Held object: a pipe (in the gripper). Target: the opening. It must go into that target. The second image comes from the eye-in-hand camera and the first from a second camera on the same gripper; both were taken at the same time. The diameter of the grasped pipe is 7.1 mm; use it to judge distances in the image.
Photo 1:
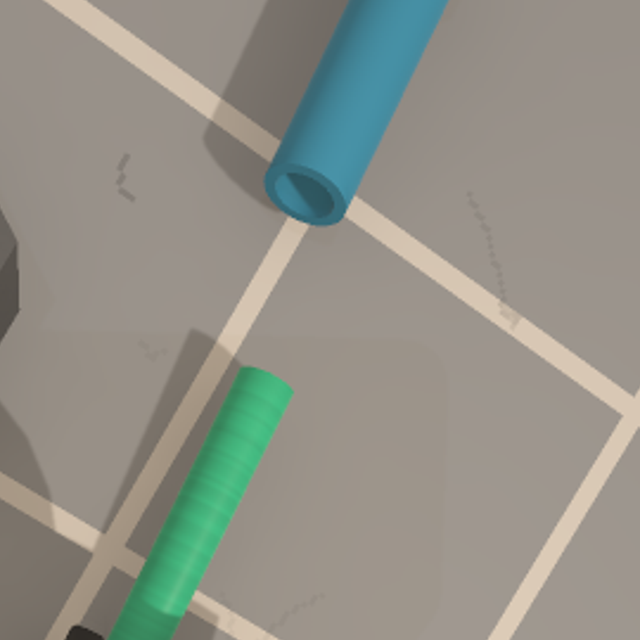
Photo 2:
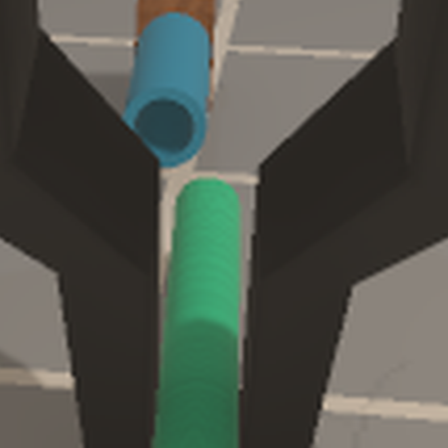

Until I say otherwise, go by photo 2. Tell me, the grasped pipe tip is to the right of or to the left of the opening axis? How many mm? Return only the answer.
right, 5.7 mm
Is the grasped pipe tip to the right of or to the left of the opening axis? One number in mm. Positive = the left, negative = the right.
-5.7
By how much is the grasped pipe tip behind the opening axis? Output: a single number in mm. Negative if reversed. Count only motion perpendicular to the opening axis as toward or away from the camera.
1.0
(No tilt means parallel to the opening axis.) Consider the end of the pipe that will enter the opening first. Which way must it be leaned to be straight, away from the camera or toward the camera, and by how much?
Away from the camera, 2°
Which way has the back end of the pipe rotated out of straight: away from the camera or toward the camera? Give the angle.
Away from the camera, 2°
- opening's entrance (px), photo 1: (304, 196)
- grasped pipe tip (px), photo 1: (266, 381)
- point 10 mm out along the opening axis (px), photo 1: (265, 277)
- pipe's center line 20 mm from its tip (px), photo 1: (190, 535)
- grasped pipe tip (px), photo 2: (207, 207)
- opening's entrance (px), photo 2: (164, 128)
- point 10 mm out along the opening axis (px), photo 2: (160, 160)
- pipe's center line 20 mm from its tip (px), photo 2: (202, 299)
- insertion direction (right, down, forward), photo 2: [0.07, -0.55, 0.83]
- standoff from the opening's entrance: 19.8 mm
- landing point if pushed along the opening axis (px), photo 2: (210, 140)
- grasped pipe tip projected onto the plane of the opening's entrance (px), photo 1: (341, 226)
